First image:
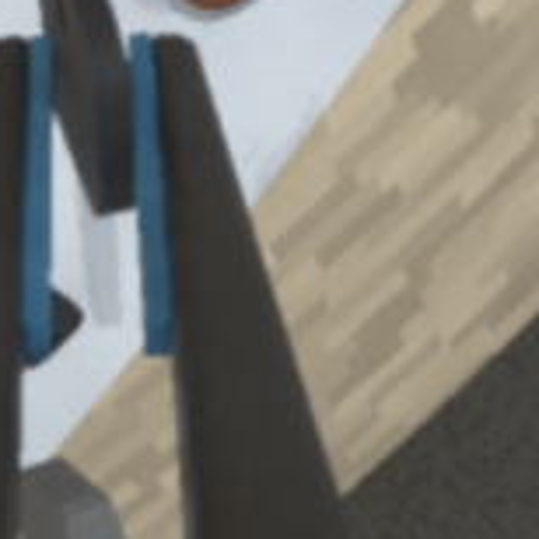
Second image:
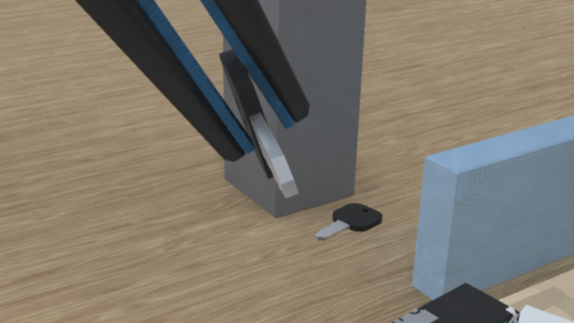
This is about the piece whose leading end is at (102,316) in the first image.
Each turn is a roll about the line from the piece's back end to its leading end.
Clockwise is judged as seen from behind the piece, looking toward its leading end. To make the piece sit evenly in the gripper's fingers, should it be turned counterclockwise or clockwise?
Clockwise

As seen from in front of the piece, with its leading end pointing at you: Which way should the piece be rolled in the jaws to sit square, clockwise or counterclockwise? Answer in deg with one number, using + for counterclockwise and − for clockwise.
13

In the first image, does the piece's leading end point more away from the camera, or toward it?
Away
